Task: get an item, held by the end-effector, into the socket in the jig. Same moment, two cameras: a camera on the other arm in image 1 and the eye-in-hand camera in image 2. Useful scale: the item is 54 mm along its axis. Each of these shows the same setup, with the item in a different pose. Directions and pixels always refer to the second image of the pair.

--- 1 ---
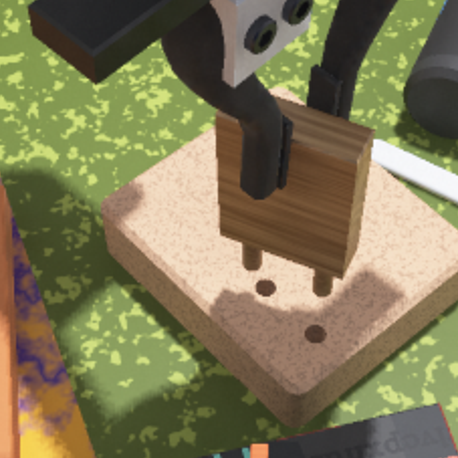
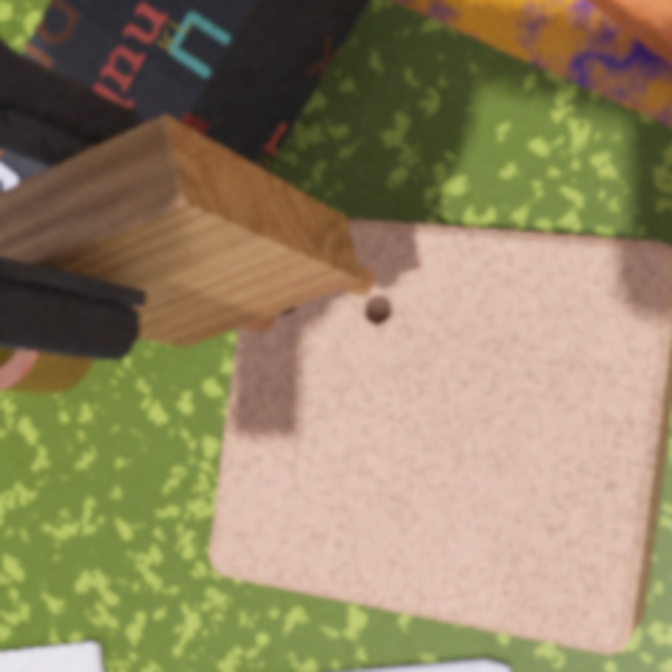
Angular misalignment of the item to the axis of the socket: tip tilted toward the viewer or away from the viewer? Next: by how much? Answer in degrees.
toward, 1°
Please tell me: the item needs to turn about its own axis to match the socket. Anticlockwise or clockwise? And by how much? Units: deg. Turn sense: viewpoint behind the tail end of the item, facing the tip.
clockwise, 24°
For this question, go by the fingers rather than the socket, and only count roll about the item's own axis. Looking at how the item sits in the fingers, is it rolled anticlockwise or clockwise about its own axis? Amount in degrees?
anticlockwise, 19°
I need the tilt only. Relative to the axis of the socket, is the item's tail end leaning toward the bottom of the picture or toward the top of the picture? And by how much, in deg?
up, 1°
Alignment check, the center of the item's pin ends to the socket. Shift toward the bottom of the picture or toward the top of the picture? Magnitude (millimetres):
up, 0.3 mm
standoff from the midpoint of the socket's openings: 10.6 mm

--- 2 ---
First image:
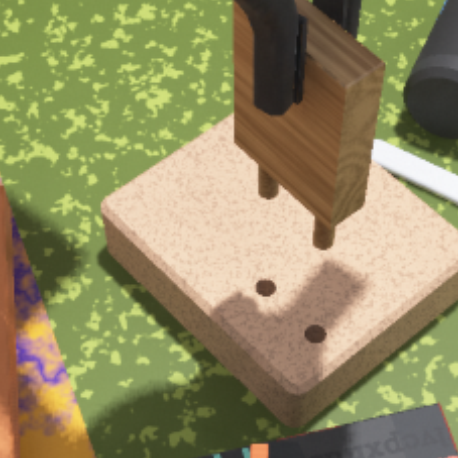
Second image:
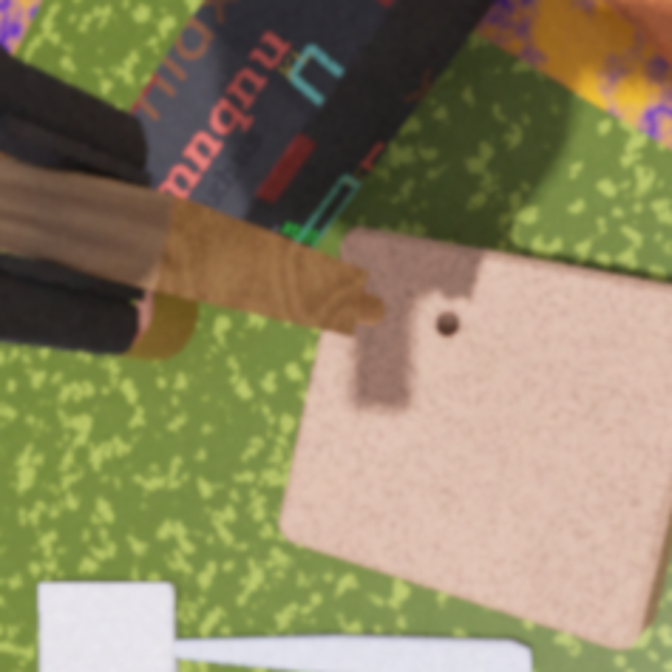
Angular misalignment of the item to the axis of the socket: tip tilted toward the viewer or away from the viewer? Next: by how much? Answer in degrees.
0°
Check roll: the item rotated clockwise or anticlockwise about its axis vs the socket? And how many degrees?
clockwise, 1°
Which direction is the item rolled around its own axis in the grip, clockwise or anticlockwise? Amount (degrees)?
clockwise, 13°
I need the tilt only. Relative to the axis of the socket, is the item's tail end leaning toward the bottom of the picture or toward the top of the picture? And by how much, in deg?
0°
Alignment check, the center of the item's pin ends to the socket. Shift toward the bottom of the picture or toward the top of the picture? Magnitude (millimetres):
up, 1.6 mm
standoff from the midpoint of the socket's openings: 32.8 mm

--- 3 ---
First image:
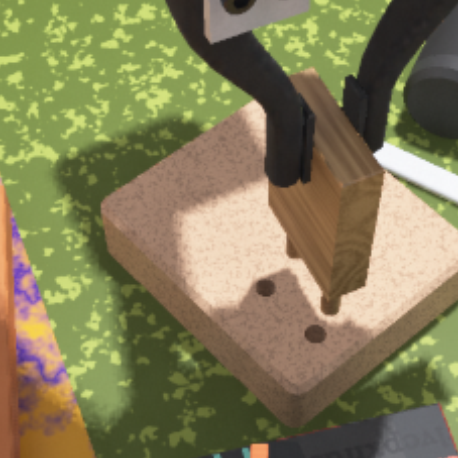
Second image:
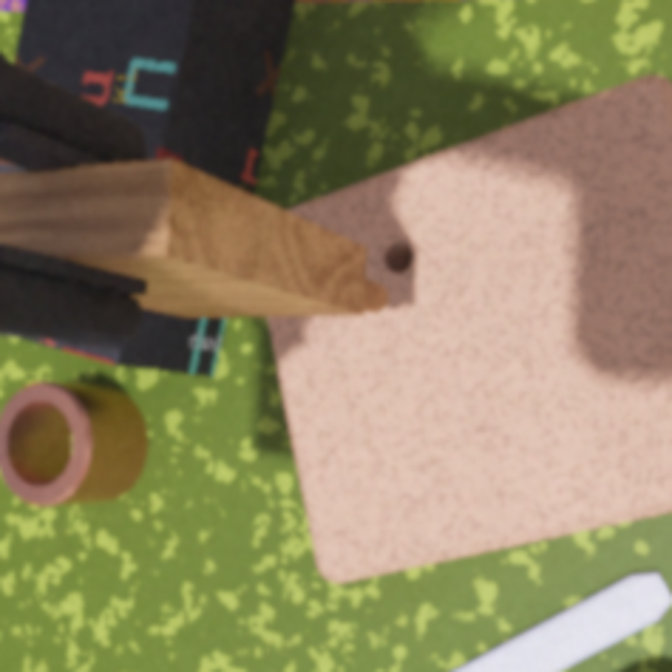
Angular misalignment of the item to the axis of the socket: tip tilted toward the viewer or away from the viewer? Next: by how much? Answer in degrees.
0°
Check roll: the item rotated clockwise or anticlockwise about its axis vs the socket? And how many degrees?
clockwise, 16°
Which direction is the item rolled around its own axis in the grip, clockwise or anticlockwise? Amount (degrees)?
0°
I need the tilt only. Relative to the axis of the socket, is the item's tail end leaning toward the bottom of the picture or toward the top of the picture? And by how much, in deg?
0°
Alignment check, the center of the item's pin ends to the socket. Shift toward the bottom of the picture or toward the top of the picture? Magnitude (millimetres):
up, 5.3 mm
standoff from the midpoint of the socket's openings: 8.5 mm

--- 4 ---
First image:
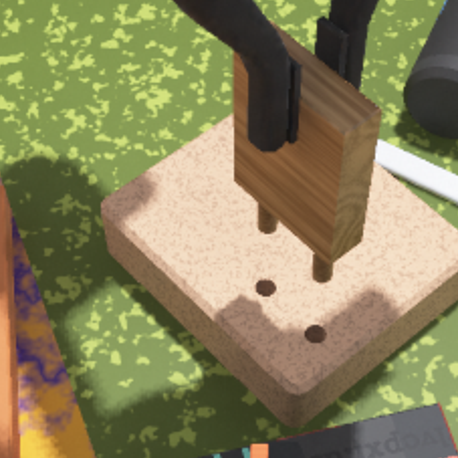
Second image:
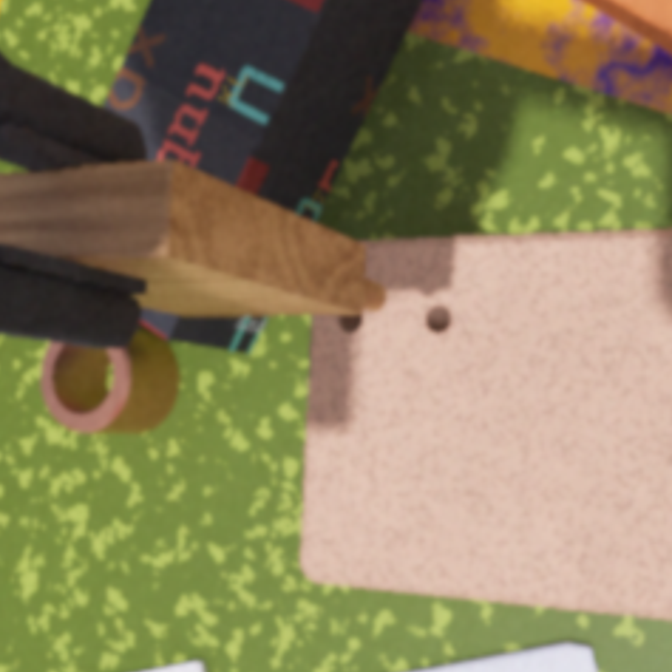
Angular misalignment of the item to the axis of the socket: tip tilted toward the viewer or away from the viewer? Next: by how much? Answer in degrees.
0°
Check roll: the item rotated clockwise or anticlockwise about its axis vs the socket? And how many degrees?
0°
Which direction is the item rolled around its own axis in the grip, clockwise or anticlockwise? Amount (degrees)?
0°
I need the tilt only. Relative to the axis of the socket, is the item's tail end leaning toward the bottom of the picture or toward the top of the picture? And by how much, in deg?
0°
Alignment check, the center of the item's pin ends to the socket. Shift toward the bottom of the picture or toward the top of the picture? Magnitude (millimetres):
0.0 mm
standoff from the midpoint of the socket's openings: 24.2 mm

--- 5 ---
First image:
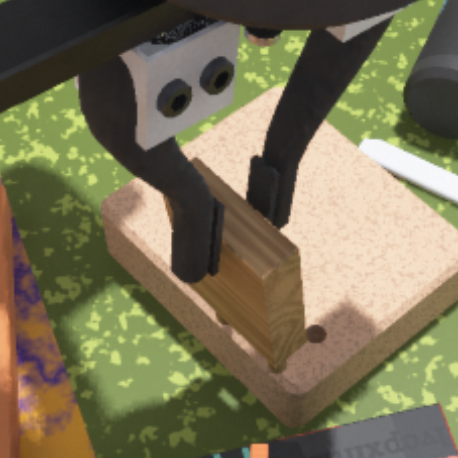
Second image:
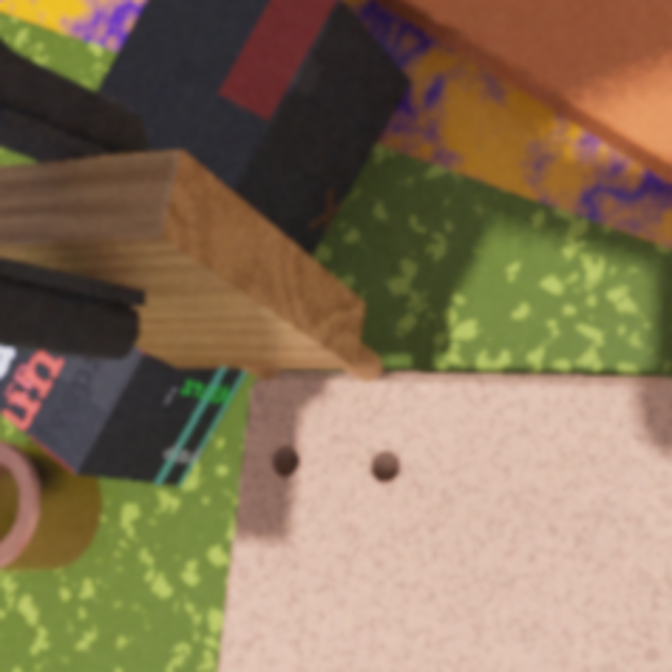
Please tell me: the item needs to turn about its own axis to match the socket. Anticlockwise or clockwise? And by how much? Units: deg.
0°
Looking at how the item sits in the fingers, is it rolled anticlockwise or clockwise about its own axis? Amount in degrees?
0°
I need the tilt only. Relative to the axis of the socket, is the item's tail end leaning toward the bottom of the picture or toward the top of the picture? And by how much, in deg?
up, 7°
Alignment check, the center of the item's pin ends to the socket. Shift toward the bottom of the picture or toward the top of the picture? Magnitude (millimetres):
down, 13.7 mm
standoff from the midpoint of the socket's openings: 4.0 mm

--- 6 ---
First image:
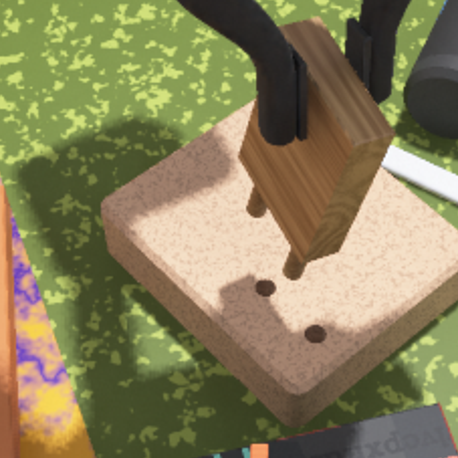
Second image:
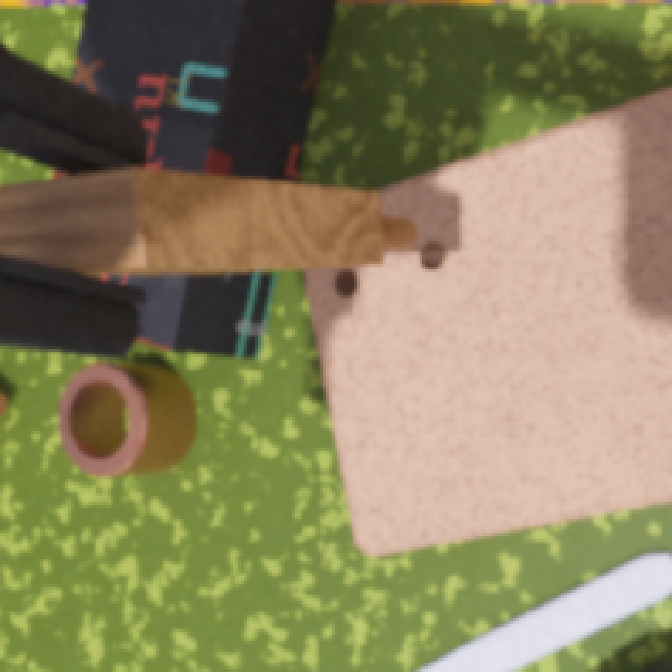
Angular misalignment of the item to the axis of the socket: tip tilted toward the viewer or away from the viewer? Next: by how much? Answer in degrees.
toward, 4°
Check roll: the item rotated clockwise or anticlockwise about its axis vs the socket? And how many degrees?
clockwise, 14°
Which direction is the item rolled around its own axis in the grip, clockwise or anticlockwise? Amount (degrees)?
clockwise, 1°
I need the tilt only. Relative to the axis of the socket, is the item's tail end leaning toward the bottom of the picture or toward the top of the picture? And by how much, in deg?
down, 11°
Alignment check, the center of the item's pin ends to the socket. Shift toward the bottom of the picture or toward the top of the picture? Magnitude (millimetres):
down, 3.6 mm
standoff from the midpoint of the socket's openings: 21.3 mm
